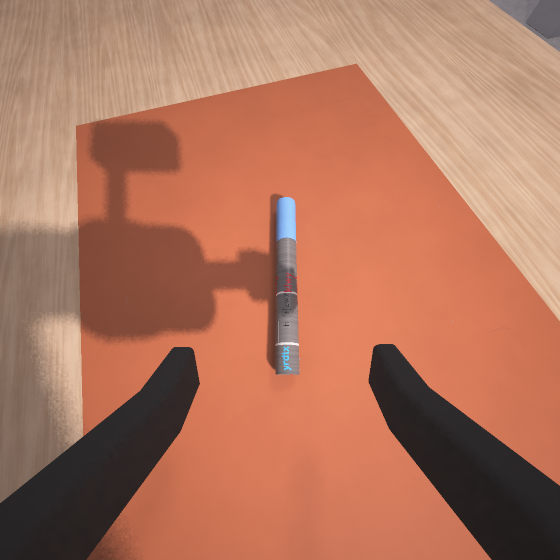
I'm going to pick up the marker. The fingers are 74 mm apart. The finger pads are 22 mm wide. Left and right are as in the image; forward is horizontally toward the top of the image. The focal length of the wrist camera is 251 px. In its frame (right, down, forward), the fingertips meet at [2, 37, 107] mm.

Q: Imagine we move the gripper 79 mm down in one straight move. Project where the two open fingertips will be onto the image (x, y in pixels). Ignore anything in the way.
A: [232, 375] and [335, 373]

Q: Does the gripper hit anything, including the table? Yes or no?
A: Yes

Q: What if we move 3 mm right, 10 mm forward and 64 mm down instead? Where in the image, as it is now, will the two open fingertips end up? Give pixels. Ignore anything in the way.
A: [234, 358] and [343, 357]

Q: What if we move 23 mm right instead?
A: [251, 367] and [425, 365]

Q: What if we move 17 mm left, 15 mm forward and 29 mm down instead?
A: [186, 343] and [318, 341]

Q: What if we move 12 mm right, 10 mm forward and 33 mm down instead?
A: [238, 353] and [370, 351]

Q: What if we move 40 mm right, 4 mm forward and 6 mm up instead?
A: [289, 355] and [471, 353]

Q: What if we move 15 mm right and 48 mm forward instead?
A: [238, 266] and [387, 264]

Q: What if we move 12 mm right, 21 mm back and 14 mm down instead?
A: [228, 419] and [395, 418]
